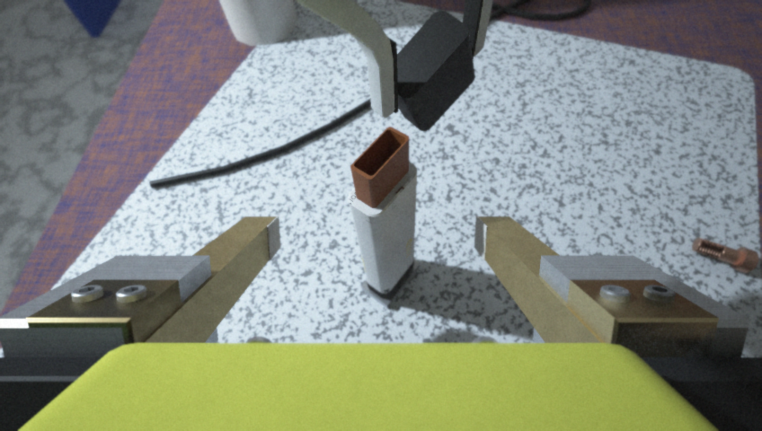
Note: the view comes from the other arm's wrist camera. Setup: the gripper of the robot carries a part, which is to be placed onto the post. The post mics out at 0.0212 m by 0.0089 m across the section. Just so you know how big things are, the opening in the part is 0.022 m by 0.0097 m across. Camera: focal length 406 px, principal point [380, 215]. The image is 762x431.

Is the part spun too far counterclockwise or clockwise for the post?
Clockwise
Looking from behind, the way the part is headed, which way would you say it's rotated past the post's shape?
Clockwise.
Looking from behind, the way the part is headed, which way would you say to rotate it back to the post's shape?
Counterclockwise.
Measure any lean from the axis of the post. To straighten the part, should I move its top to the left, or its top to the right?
Top to the right
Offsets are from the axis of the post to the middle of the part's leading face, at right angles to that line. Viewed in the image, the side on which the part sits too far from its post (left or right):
Right
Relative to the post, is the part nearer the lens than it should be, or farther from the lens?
Farther
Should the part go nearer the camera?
Yes
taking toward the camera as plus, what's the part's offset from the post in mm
-14.1 mm
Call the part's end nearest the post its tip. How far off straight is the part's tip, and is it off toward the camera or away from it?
21°, away from the camera
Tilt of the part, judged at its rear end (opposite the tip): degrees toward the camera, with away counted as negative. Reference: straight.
21°
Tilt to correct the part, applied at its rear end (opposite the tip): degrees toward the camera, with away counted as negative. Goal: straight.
-21°
